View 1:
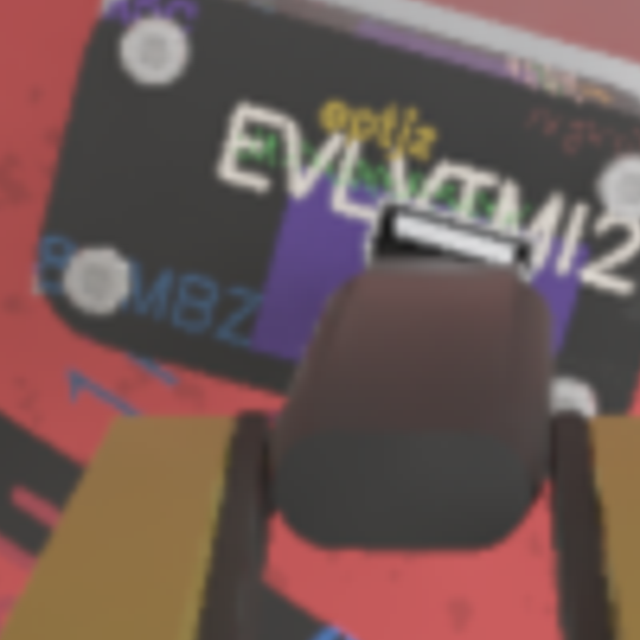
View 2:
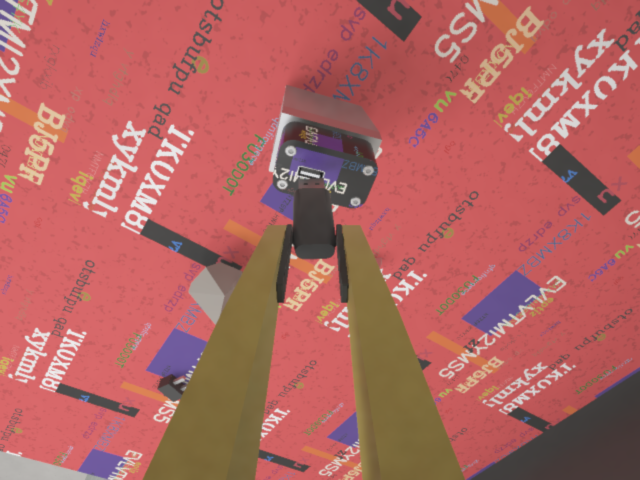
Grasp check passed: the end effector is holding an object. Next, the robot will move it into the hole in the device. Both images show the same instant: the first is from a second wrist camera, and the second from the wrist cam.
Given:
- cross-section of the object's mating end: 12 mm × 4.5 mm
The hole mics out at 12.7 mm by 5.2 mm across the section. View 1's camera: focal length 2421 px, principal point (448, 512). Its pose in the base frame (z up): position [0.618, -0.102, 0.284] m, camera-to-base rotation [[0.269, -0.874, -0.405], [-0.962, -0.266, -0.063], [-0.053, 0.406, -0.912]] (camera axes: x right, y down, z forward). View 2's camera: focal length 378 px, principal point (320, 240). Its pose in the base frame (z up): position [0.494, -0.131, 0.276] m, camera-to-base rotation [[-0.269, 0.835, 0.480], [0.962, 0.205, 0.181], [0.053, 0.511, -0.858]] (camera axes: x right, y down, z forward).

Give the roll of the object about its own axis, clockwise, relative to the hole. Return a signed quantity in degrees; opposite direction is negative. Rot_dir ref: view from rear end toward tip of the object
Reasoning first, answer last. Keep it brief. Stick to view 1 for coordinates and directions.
Across its tip, its midline runs from (366, 288) to (524, 289)
Matched to the hole, that would run from (369, 267) to (521, 310)
So it's rolled about 16° anticlockwise
So: -16
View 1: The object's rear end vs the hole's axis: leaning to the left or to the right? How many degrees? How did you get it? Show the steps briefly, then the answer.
Tip at (445, 289)
50 mm back along its center line: (403, 480)
If it were straight, that would be at (434, 450)
The difference has a component of 30.7 px to the left
At about 17.78 px/mm, that's 30.7 / 17.78 = 1.7 mm
Its rear end leans asin(1.7 / 50) = 2° that way, so its tip points to the right
So: 2° left
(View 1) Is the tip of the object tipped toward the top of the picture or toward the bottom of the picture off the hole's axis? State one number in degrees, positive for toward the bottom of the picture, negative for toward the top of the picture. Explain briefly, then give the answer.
Tip at (445, 289)
50 mm back along its center line: (403, 480)
If it were straight, that would be at (434, 450)
The difference has a component of 30.4 px toward the bottom of the picture
At about 17.22 px/mm, that's 30.4 / 17.22 = 1.8 mm
Its rear end leans asin(1.8 / 50) = 2° that way, so its tip points toward the top of the picture
So: -2
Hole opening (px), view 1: (451, 252)
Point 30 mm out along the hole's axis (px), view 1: (446, 325)
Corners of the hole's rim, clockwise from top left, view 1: (383, 198), (536, 242), (518, 304), (366, 261)
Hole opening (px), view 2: (310, 173)
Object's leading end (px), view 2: (311, 182)
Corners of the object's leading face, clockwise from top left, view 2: (298, 178), (323, 177), (323, 186), (298, 186)
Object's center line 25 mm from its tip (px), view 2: (312, 211)
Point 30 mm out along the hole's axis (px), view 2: (310, 208)
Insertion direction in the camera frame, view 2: [-0.01, -0.63, 0.78]
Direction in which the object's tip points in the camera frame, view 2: [-0.05, -0.60, 0.80]
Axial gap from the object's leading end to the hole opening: 10.3 mm
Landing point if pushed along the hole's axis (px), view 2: (311, 171)
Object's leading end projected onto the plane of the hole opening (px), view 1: (447, 265)
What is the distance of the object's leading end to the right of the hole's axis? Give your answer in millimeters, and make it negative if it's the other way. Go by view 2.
+0.3
